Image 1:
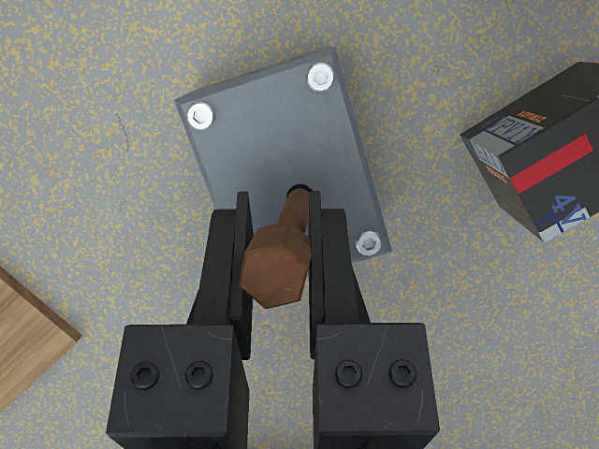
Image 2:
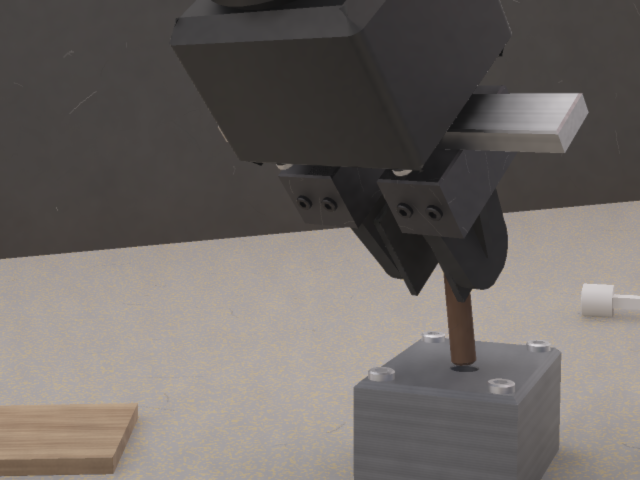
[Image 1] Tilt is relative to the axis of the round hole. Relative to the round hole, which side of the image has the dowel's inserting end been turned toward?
Right
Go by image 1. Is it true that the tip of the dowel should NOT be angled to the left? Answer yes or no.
no
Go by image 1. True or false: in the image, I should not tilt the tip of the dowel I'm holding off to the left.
False
